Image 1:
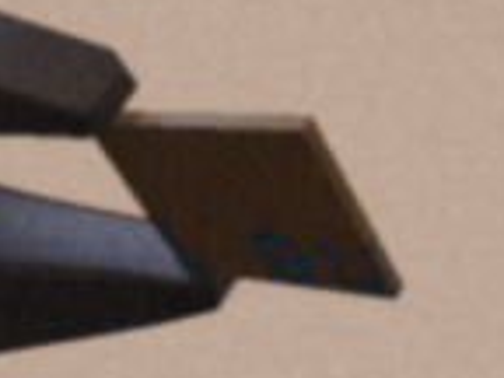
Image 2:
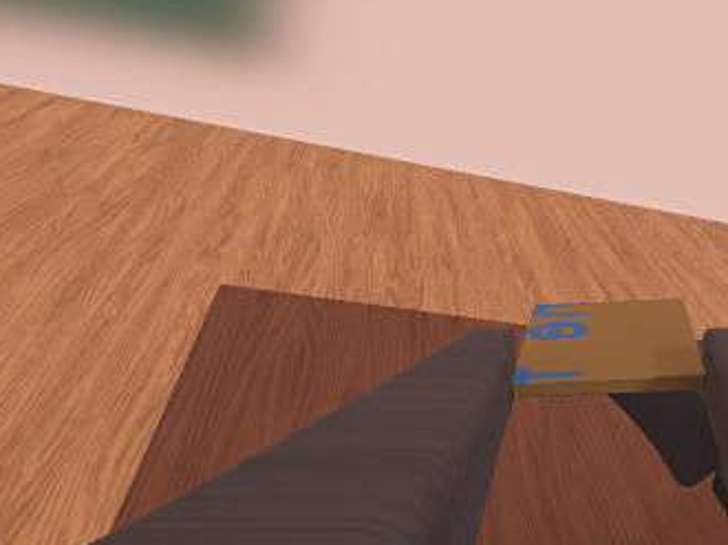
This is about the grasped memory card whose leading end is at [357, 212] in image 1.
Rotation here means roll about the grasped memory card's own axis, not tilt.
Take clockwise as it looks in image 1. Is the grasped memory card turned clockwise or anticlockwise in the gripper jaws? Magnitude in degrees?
3° clockwise

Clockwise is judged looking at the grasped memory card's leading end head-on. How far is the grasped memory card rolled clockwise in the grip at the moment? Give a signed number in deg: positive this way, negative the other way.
+3

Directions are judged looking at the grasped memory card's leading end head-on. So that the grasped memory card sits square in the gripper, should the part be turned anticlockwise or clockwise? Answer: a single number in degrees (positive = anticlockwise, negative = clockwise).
+3
